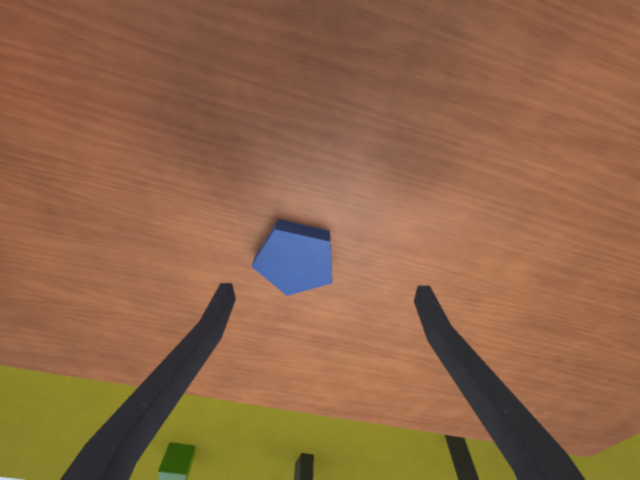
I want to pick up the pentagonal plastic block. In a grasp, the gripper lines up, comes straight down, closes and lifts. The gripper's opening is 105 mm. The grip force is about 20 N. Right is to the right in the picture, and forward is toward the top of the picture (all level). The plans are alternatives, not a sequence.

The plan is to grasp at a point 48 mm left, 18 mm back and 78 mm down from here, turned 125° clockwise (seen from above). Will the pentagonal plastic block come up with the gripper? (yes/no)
yes

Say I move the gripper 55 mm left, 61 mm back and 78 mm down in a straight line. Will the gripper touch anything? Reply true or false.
true

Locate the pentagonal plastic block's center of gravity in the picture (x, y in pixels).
[296, 259]

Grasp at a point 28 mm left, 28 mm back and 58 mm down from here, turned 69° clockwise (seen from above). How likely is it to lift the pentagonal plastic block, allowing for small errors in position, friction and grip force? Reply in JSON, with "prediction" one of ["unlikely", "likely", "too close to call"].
{"prediction": "unlikely"}

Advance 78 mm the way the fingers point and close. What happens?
A finger catches its edge, and pushes it aside.

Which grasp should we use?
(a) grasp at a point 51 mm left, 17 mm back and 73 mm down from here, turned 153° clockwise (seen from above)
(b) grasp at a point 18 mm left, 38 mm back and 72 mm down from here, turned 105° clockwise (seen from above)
(b)

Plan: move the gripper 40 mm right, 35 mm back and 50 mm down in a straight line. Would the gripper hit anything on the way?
No

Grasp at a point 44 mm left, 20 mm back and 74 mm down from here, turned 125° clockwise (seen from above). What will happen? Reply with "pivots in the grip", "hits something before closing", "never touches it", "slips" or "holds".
holds

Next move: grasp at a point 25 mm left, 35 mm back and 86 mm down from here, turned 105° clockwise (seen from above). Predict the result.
A finger hits the table on the way in.

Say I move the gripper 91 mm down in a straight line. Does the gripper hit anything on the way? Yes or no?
Yes

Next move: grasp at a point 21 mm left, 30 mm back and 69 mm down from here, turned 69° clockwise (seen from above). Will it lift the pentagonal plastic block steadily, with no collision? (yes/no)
yes

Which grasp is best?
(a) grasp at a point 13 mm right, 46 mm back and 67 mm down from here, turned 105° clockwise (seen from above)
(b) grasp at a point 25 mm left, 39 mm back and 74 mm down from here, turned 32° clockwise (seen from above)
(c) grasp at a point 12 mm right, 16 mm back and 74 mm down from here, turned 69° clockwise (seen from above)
(b)
